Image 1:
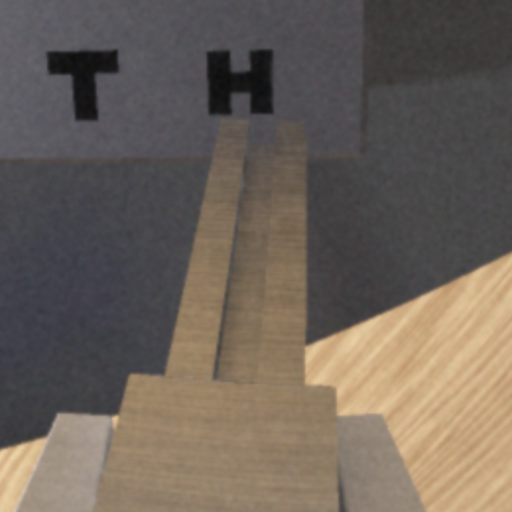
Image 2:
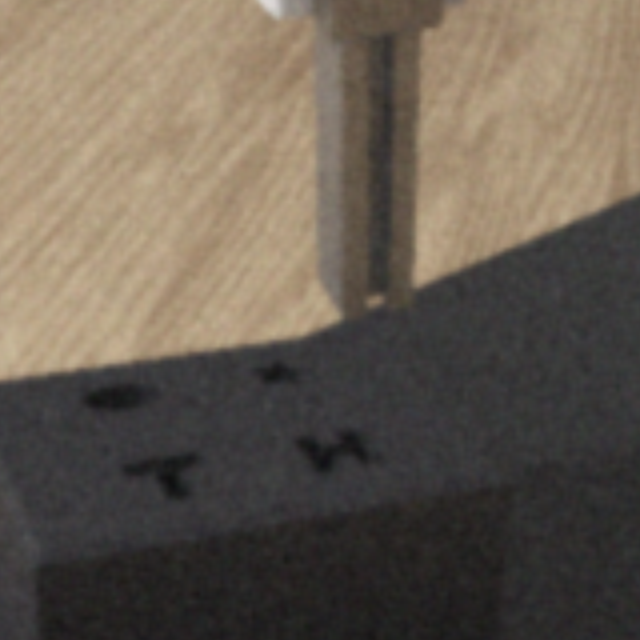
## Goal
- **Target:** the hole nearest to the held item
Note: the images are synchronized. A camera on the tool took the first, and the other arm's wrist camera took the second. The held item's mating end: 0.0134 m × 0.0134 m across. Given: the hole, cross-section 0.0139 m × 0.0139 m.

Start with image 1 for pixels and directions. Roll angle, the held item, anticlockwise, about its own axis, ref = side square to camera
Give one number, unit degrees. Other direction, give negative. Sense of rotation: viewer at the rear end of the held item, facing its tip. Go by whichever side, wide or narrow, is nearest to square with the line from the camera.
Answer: 4
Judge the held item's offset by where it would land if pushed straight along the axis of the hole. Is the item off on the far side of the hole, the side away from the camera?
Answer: Yes
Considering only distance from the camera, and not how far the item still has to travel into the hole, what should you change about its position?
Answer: Move it closer to the camera
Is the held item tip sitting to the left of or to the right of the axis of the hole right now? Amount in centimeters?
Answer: 0.2 cm right
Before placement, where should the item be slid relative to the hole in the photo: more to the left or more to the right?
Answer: It should be slid more to the left.
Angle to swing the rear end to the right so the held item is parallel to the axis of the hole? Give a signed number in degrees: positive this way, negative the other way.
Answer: 7
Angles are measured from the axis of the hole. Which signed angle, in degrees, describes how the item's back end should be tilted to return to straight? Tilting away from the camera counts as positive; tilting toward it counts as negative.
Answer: -9°
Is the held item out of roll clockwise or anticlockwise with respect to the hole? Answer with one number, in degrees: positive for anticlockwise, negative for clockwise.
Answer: -1
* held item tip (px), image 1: (262, 155)
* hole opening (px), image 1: (240, 82)
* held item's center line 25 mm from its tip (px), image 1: (252, 251)
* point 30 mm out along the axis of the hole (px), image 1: (245, 128)
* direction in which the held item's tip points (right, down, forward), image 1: [0.10, -0.41, 0.90]
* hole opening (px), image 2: (338, 450)
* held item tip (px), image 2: (365, 291)
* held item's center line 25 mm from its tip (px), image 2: (365, 173)
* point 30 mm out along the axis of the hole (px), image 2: (343, 306)
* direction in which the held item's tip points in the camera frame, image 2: [0.01, 0.75, 0.66]
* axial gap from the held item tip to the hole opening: 3.4 cm
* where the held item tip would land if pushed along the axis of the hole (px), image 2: (358, 456)
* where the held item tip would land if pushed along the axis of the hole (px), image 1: (253, 98)
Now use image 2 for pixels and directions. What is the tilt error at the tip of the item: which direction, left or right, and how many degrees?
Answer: Right, 2°
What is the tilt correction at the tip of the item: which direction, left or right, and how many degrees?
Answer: Left, 2°
